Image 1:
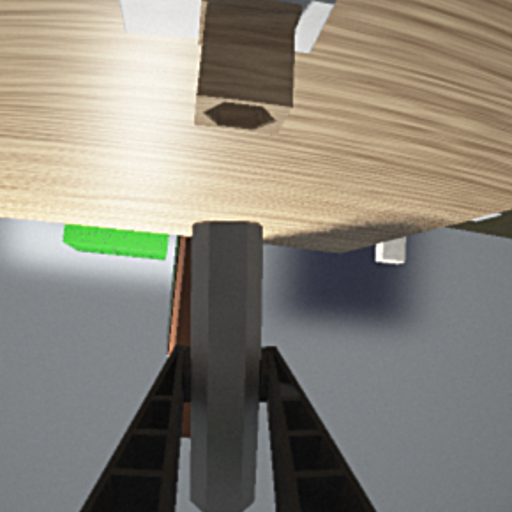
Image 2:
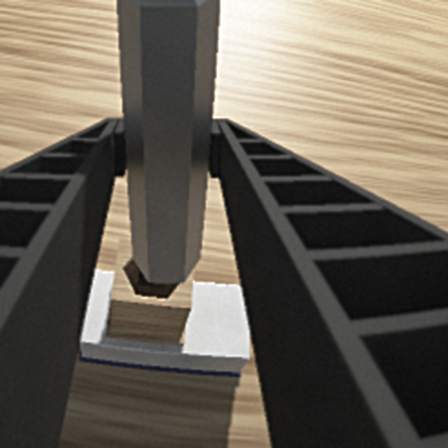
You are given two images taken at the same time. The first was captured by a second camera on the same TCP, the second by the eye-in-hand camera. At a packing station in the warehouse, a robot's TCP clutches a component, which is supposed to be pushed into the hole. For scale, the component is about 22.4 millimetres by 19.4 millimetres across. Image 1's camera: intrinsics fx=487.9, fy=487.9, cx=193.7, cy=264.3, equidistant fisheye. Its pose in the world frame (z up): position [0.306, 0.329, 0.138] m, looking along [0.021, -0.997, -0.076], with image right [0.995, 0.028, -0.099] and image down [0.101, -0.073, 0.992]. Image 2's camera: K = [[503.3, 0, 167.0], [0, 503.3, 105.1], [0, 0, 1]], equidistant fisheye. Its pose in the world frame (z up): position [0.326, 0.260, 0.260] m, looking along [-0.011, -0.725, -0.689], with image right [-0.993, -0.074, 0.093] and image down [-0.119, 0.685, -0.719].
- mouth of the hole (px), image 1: x=239, y=116
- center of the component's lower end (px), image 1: x=227, y=221
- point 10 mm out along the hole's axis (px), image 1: x=237, y=142
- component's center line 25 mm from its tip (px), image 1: x=226, y=301
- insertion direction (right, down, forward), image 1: [0.10, -0.99, 0.08]
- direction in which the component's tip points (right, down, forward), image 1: [0.01, -1.00, -0.04]
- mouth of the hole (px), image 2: x=154, y=272
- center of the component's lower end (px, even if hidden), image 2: x=166, y=260
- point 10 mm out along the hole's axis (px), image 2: x=156, y=261
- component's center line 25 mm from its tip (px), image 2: x=167, y=211
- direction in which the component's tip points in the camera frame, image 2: [-0.01, 0.80, 0.60]
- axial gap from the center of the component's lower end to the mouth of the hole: 42.5 mm
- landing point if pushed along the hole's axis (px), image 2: x=156, y=309
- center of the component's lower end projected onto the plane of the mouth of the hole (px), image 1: x=238, y=97
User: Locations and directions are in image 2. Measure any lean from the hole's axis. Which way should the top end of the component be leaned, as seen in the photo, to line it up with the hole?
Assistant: Right
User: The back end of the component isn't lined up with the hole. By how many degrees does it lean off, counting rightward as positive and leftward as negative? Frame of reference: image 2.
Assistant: -6°
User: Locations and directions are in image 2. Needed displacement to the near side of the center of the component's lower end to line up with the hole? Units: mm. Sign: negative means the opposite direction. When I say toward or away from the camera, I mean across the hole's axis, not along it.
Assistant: -16.6
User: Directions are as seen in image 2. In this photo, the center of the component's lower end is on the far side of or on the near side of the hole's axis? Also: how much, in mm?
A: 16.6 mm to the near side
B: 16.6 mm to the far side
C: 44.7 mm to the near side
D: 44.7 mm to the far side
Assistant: A
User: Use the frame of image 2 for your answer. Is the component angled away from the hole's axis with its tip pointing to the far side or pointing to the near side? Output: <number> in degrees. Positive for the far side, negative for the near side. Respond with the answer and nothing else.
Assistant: -6
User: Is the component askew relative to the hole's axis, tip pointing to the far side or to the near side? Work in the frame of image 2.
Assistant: near side
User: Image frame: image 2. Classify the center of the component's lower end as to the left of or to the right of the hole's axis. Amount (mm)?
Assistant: 3.7 mm right
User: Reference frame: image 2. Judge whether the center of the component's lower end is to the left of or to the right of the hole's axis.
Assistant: right
